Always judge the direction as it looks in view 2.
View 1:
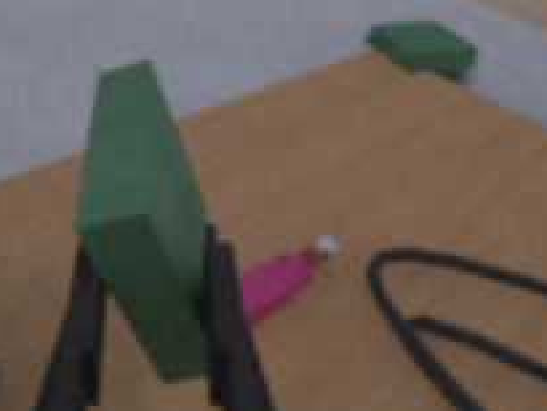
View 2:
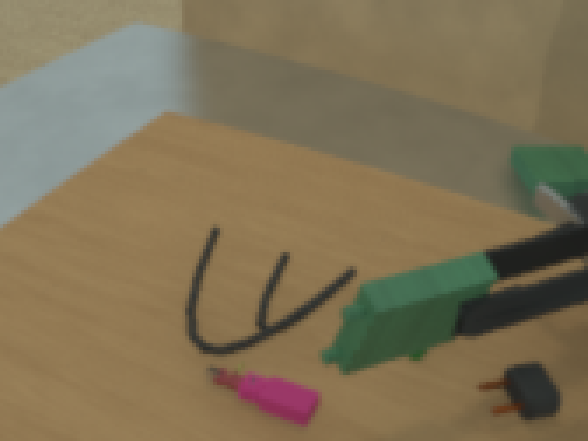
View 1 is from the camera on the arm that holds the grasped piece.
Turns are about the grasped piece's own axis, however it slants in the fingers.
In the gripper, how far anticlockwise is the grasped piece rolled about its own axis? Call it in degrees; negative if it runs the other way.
-20
